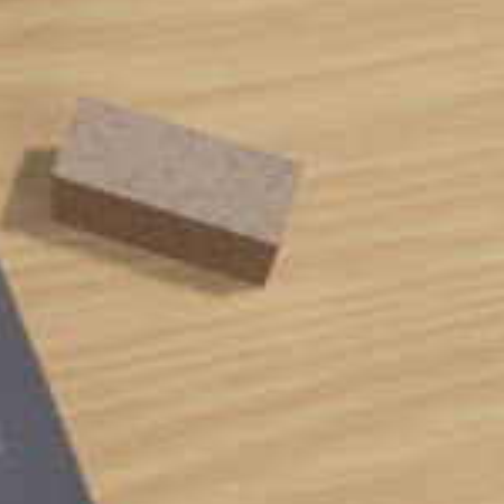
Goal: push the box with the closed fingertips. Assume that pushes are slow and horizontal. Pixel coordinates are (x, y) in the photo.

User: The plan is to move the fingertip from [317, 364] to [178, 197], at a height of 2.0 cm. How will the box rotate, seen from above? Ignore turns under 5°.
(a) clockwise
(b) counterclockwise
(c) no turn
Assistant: b
